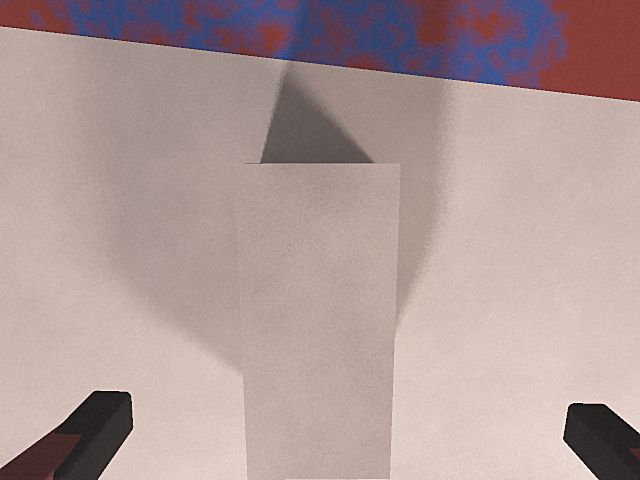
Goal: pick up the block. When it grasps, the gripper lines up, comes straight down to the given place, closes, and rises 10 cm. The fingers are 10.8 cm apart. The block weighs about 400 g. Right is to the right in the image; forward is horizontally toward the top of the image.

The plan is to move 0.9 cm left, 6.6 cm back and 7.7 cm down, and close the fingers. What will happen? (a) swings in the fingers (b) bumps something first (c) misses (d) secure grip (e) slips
e

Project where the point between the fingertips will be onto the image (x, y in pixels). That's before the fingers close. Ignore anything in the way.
(316, 441)
